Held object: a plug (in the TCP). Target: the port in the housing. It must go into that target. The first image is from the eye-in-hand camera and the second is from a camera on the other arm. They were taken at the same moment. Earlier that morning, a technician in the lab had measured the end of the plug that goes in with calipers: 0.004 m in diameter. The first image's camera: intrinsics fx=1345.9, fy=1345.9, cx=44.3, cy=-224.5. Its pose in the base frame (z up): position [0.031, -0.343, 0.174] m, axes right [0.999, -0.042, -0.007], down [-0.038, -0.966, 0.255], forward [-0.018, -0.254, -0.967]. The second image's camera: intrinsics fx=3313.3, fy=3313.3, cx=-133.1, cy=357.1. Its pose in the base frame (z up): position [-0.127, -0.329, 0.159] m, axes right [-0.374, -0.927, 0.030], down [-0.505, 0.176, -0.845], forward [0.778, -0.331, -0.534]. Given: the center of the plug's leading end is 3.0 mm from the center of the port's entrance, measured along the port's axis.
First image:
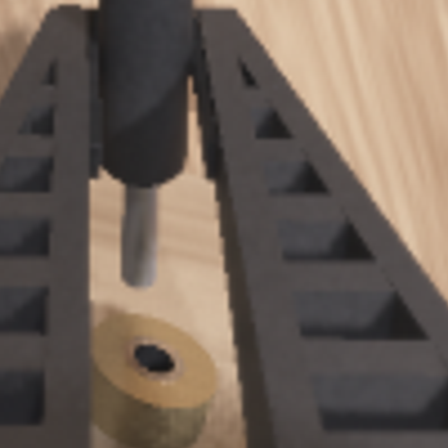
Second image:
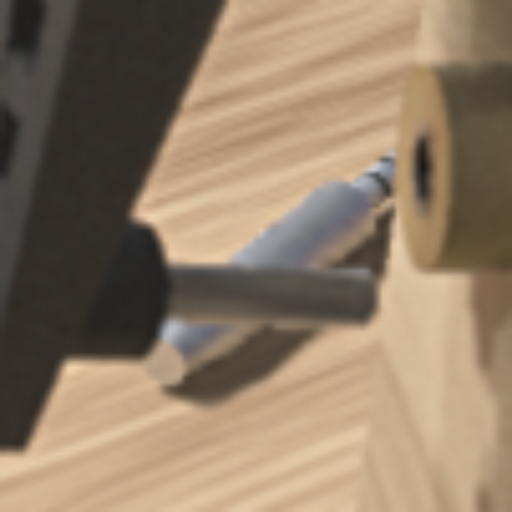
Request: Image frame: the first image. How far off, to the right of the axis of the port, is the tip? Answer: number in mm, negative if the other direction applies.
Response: -4.2
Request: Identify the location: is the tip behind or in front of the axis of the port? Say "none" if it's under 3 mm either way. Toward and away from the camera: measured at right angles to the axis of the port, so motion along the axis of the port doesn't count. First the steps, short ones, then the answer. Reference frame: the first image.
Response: The first image: tip at (138, 278), port at (154, 358)
The second image: tip at (369, 298), port at (421, 168)
Let g be the gap along the axis, d the offset away from the first image's camera, and s the offset to the right in the first image
s ≈ -4.2 mm
In the first image it looks 7.1 mm out along the axis: 0.82 g + 0.58 d + 0.01 s = 7.1
In the second image it looks 8.8 mm across the axis (down is positive): 0.72 d - 0.7 s = 8.8
Solving: g = 3.0 mm, d = 8.1 mm
Answer: behind
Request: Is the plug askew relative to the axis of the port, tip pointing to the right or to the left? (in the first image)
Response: right
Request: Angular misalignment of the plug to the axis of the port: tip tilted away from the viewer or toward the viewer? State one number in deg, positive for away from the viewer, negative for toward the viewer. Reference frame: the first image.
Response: 16
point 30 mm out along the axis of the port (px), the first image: (237, 110)
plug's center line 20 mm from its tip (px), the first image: (142, 140)
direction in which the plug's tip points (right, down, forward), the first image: [0.01, 0.89, 0.45]
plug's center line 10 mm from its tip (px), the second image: (241, 294)
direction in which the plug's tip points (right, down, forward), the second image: [0.91, 0.02, 0.41]
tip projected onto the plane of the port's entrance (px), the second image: (412, 298)
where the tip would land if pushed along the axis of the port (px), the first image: (131, 301)
